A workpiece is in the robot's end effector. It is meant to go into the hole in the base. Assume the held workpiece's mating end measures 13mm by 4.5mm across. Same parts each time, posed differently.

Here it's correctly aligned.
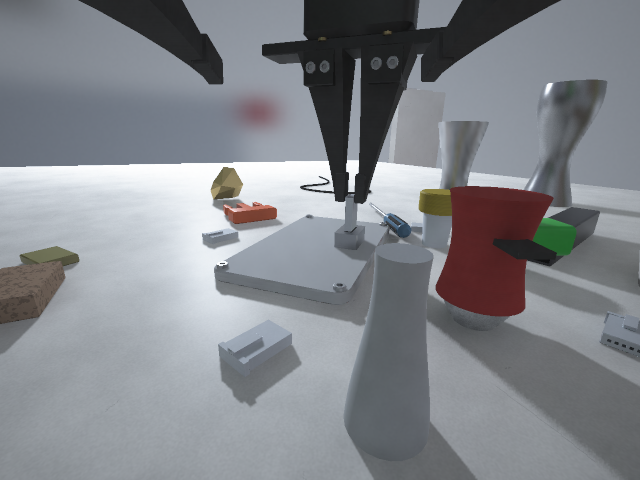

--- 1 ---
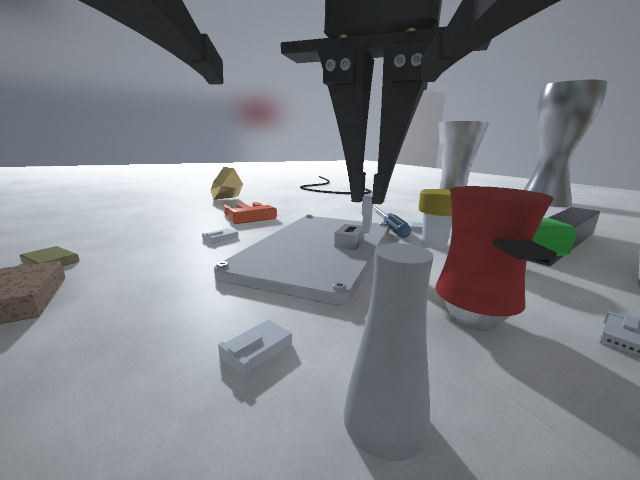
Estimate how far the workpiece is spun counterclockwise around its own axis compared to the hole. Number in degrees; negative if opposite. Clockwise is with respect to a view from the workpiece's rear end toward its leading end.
6
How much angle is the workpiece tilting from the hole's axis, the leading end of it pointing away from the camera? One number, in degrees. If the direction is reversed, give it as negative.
0
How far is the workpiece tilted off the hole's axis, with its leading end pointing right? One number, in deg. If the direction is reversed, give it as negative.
0
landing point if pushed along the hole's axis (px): [366, 231]
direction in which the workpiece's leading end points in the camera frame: [-0.02, 0.95, 0.31]

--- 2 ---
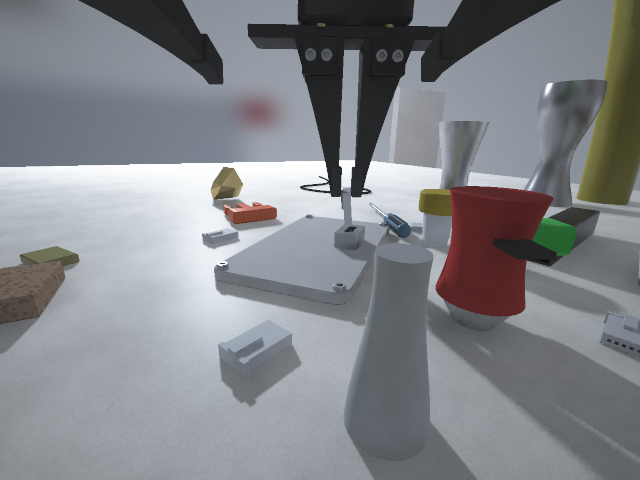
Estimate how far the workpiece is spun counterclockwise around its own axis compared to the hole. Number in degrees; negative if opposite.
15
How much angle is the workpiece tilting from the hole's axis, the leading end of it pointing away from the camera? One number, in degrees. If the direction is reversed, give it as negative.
5
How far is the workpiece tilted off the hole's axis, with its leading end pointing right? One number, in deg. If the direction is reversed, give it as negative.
5
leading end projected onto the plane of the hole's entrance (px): [348, 229]
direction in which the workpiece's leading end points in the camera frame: [0.08, 0.92, 0.39]

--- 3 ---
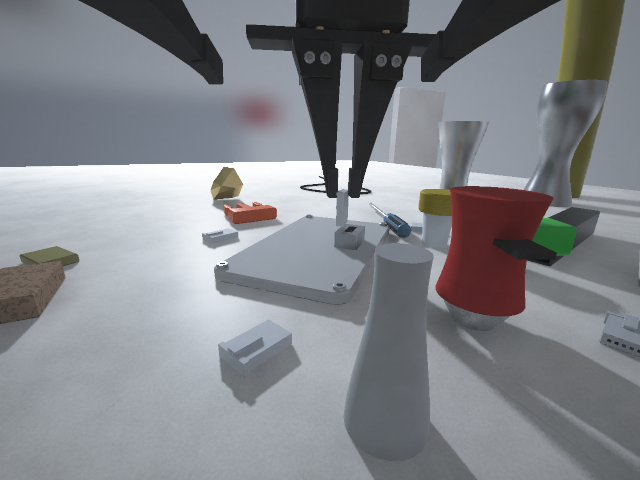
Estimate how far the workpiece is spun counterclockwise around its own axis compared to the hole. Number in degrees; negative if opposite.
2
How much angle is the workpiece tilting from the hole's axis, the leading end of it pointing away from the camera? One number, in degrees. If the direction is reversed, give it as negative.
0
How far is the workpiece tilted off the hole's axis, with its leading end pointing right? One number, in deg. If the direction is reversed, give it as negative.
0
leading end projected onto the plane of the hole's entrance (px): [341, 228]
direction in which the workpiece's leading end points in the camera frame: [-0.02, 0.95, 0.31]

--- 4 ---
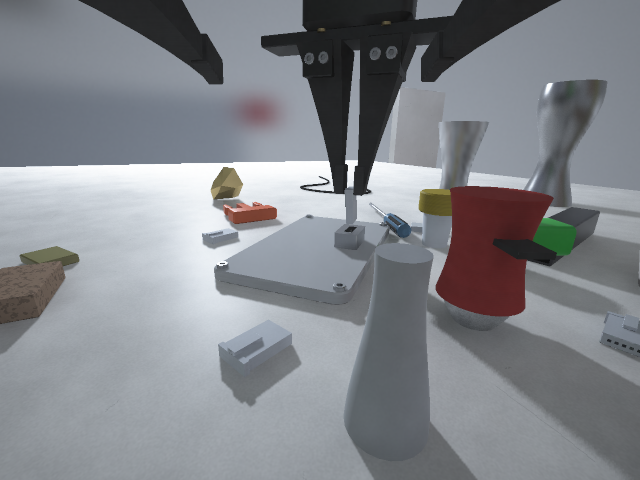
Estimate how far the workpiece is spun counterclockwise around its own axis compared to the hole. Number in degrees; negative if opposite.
3
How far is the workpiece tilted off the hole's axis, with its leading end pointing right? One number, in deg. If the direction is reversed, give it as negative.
4
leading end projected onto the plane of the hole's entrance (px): [351, 228]
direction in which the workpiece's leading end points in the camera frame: [0.05, 0.95, 0.31]

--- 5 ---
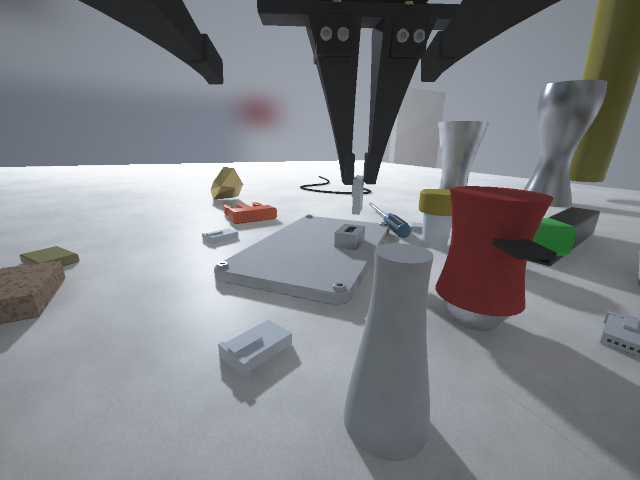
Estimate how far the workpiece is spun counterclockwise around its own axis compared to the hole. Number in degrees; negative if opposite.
5
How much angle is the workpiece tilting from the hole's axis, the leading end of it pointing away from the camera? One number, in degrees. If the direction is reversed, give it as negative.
4
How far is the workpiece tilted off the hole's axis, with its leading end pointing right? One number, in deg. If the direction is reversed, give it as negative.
0
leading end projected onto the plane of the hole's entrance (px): [356, 230]
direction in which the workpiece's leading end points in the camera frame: [-0.01, 0.93, 0.37]

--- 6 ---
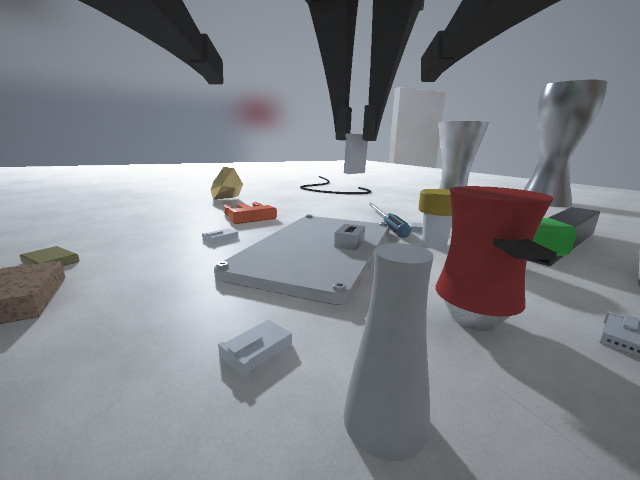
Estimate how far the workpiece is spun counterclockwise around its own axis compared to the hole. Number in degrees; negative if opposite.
-31
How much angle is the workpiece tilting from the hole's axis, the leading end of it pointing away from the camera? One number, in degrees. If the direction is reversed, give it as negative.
2
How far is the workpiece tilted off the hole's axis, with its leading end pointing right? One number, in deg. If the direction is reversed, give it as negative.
-2
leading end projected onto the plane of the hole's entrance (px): [351, 233]
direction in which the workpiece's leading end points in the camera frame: [-0.04, 0.94, 0.35]

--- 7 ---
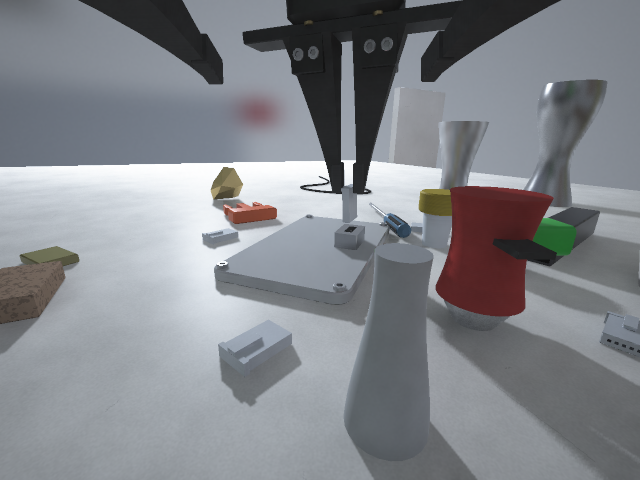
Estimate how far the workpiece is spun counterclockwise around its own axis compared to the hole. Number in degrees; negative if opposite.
-8
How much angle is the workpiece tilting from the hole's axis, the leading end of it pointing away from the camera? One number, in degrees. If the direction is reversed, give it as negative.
3
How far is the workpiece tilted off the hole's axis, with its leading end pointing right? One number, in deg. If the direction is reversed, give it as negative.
4
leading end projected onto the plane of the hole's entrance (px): [349, 230]
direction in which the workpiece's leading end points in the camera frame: [0.05, 0.93, 0.35]
